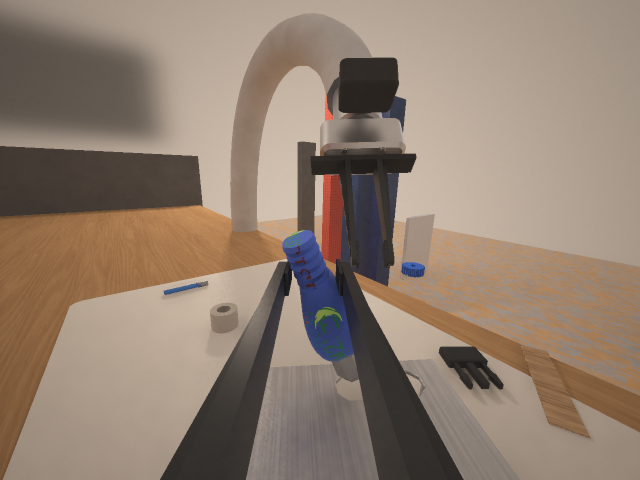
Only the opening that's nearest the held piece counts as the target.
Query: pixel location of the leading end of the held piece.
x=353, y=373
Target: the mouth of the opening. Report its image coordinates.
x=352, y=385
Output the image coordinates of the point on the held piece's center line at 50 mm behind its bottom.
x=323, y=302
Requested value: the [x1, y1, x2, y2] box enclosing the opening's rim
[335, 373, 369, 399]
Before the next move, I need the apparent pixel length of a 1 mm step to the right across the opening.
1.8
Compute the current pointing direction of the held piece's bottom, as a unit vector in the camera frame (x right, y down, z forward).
[0.34, 0.89, 0.32]
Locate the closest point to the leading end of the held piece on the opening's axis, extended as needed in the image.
x=353, y=372
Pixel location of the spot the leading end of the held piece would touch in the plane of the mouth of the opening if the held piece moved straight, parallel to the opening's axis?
x=352, y=387
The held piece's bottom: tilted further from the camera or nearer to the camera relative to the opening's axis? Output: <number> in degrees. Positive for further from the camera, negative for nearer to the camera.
8
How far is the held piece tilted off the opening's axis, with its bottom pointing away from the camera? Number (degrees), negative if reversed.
8
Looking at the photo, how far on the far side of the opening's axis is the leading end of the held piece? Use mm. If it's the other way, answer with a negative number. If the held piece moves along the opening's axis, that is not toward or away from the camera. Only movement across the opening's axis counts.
-1.2
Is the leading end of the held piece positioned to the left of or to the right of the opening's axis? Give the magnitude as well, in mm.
0.0 mm
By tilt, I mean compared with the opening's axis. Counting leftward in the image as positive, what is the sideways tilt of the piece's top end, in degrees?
20°
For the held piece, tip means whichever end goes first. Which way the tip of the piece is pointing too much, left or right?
It points too much to the right.
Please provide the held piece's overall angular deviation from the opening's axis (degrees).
22 degrees
